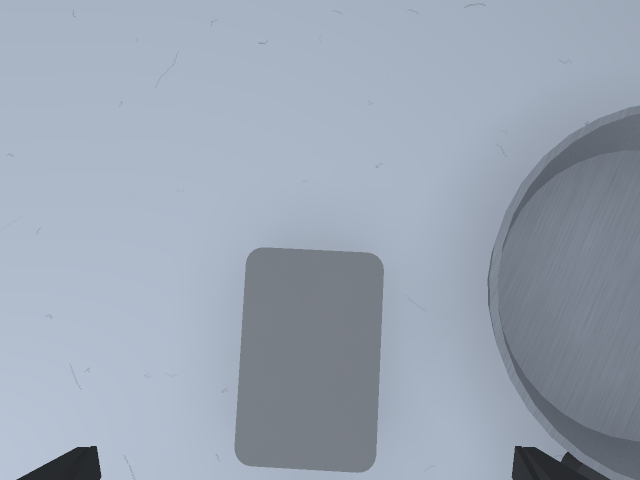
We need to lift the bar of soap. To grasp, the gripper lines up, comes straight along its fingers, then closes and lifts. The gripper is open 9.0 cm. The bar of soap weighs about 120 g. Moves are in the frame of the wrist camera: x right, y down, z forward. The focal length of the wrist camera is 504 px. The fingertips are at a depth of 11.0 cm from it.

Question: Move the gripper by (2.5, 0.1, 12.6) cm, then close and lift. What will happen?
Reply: A finger hits the bar of soap on the way in.

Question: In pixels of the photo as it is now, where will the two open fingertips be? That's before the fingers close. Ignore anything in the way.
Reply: (270, 345) and (463, 344)

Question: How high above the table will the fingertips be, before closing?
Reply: 0.9 cm
